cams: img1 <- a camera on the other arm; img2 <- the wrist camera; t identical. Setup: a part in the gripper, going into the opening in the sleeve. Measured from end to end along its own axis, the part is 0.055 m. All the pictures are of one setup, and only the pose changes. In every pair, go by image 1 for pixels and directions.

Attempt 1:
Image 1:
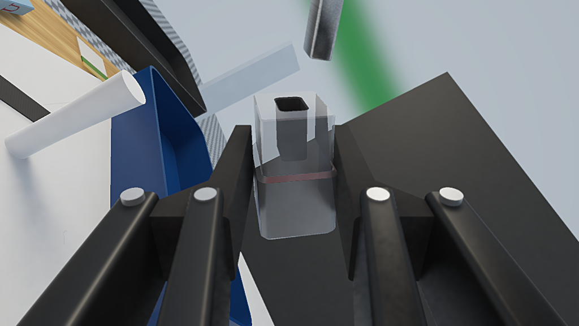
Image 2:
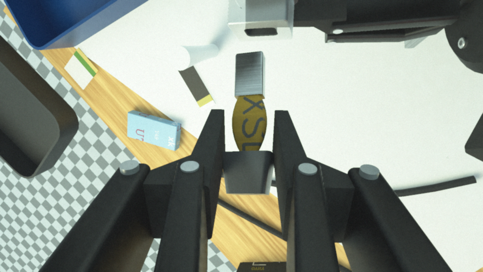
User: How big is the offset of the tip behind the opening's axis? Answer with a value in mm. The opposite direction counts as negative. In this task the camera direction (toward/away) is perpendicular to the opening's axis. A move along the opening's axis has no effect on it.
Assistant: 3
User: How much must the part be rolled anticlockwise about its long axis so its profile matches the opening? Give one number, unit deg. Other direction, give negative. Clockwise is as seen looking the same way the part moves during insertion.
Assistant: 0
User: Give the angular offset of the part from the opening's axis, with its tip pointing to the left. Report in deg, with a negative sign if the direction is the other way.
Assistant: 9
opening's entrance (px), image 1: [290, 103]

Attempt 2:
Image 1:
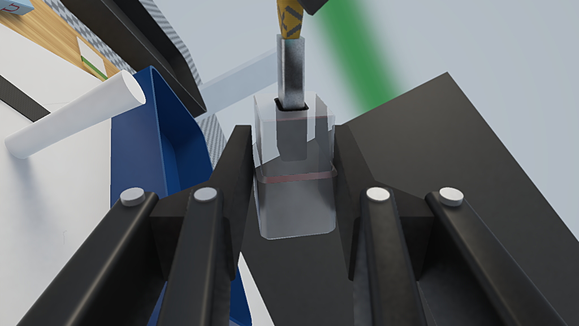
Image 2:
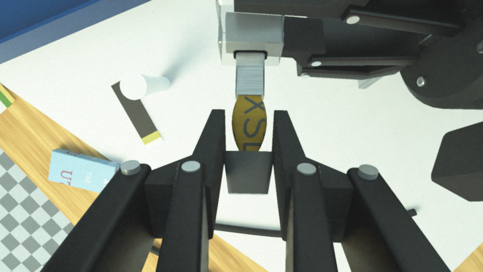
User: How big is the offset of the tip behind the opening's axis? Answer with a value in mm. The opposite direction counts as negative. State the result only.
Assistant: 0
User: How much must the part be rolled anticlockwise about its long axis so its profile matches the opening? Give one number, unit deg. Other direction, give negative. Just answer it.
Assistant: 0
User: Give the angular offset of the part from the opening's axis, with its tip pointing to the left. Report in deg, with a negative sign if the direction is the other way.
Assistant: 0
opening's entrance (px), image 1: [290, 103]
